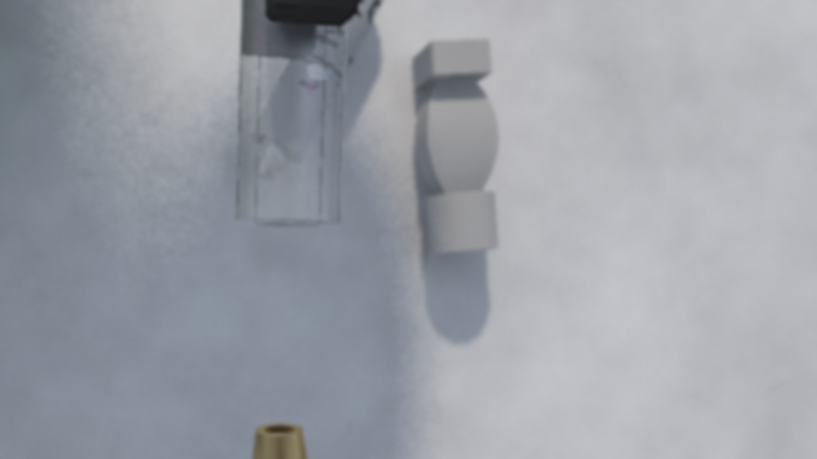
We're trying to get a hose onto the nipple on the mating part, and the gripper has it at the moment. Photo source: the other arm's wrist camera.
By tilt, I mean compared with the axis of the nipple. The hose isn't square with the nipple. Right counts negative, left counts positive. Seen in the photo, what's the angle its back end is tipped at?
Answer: -2°

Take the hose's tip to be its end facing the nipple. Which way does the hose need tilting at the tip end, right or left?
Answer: Right

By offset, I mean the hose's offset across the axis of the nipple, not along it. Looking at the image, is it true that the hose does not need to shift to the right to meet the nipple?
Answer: Yes

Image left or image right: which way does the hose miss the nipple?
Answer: Image right

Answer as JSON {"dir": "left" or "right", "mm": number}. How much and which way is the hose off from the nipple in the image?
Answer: {"dir": "right", "mm": 1.4}

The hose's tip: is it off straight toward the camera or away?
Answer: Toward, by 4°.

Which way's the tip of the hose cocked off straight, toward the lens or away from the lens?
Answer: Toward

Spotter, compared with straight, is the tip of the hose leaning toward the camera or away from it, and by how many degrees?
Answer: Toward the camera, 4°

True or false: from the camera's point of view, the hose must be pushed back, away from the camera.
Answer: False
